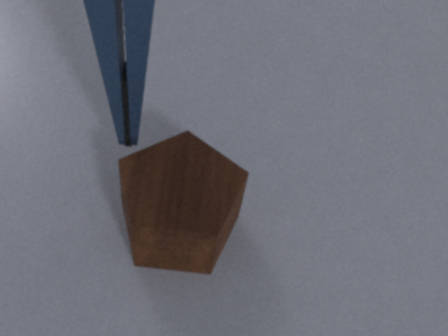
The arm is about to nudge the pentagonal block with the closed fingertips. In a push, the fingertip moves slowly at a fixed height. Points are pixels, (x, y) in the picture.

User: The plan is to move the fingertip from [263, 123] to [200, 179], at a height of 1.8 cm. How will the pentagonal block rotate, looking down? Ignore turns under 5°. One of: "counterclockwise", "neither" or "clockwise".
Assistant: neither
